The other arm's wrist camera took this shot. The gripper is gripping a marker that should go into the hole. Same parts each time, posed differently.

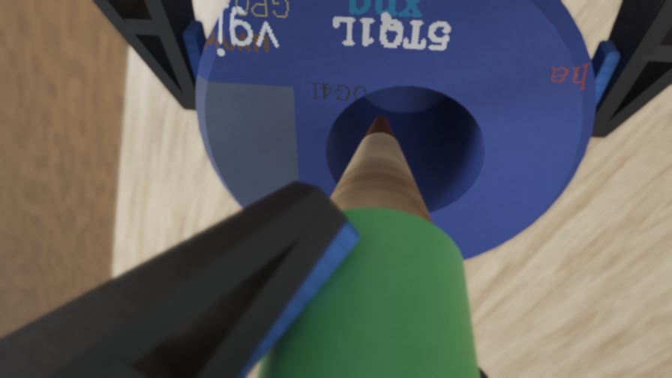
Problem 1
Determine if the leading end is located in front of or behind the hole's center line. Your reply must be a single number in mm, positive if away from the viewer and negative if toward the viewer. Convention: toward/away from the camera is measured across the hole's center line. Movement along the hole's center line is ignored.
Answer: -6
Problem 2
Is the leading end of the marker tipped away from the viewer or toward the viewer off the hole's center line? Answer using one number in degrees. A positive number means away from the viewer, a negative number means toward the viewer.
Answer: -1
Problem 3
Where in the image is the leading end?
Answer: (381, 121)
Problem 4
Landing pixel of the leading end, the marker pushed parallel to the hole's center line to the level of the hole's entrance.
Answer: (381, 120)
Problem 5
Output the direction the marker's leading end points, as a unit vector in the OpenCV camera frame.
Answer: [0.10, -0.64, 0.76]

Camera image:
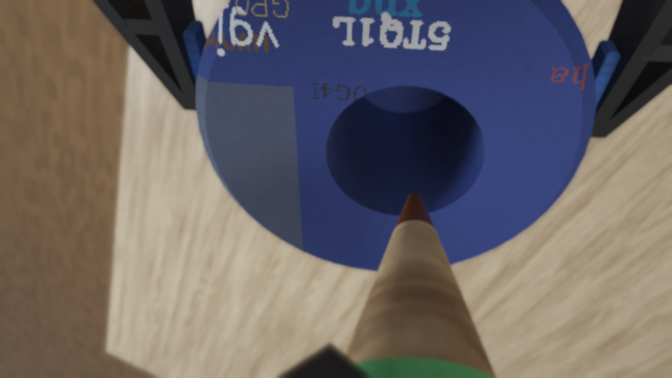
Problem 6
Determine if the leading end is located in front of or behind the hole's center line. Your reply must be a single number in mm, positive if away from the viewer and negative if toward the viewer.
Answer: -2
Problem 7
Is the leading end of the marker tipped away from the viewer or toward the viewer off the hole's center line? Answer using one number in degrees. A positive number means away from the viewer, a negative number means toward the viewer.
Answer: 0
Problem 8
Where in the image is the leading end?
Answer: (414, 198)
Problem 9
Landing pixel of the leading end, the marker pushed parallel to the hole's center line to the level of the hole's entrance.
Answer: (414, 147)
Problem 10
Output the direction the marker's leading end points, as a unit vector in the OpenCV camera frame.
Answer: [0.12, -0.62, 0.77]

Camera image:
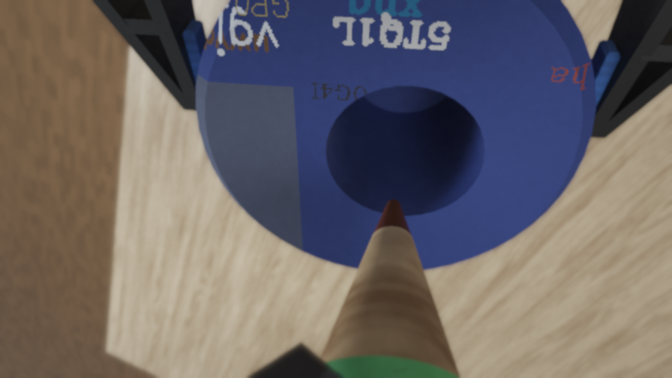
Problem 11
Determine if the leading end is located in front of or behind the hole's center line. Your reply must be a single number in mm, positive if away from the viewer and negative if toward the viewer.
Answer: 1
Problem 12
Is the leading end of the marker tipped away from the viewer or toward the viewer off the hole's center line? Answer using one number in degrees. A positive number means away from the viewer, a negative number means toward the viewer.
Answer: 0
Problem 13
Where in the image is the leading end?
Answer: (393, 204)
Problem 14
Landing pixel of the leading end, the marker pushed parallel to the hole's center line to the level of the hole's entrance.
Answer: (395, 161)
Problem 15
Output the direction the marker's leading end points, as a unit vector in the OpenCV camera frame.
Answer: [0.12, -0.63, 0.77]
